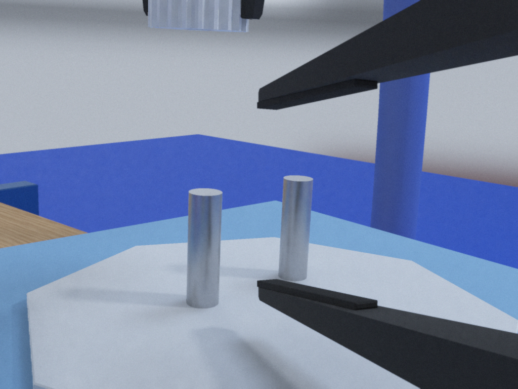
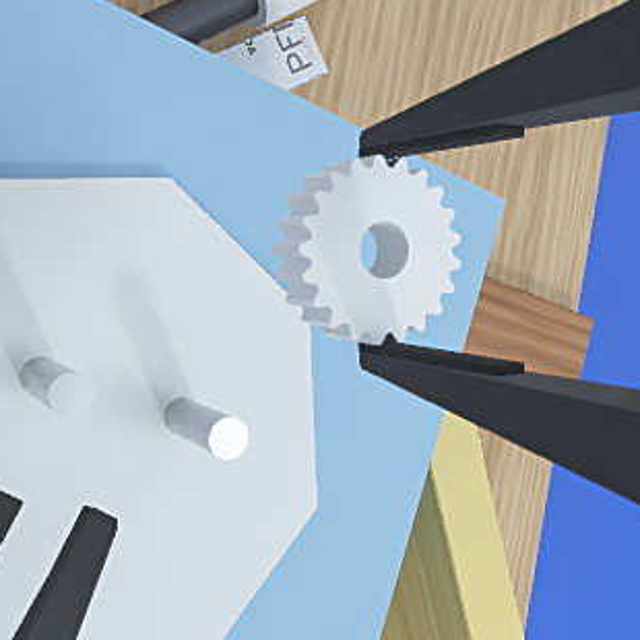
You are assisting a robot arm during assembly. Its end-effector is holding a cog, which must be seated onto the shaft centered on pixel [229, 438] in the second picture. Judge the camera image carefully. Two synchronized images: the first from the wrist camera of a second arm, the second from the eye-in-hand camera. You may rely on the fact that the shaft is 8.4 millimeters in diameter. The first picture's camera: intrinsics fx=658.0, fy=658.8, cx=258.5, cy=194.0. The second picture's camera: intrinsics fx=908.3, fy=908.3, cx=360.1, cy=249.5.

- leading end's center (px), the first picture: (198, 29)
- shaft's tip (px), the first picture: (298, 178)
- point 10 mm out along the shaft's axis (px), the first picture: (300, 143)
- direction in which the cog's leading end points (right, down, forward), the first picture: [-0.04, 0.97, 0.22]
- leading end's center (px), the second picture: (353, 250)
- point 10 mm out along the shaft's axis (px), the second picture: (248, 447)
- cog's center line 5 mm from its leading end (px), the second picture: (368, 250)
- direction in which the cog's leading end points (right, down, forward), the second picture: [-0.50, 0.00, 0.86]
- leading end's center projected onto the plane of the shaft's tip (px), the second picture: (257, 250)
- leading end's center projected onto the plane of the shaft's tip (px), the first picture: (195, 159)
